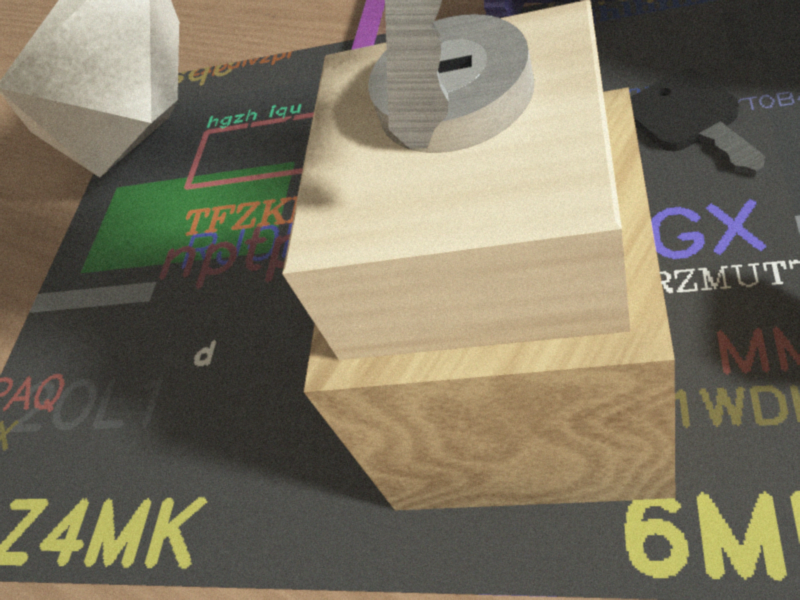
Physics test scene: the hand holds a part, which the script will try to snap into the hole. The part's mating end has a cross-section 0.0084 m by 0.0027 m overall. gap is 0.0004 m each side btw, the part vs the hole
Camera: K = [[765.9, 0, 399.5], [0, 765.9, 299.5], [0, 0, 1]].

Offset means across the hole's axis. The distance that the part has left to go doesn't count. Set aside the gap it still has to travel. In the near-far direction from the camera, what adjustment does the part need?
Move it farther from the camera.
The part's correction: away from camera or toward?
Away from the camera.
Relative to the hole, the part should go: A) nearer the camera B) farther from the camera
B
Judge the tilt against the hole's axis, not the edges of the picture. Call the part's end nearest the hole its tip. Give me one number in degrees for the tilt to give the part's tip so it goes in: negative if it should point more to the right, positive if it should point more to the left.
-17°
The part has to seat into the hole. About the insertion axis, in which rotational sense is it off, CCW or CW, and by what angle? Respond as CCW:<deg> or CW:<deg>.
CCW:5
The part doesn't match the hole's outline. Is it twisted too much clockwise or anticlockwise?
anticlockwise
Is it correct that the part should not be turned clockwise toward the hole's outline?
No
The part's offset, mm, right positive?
-8 mm
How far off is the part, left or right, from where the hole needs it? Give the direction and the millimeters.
8 mm left
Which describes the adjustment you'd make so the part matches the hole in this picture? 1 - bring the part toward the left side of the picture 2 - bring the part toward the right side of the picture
2
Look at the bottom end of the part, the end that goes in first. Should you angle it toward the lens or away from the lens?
away
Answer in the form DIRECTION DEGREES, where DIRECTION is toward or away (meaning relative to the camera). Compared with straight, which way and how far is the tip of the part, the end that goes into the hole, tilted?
toward 12
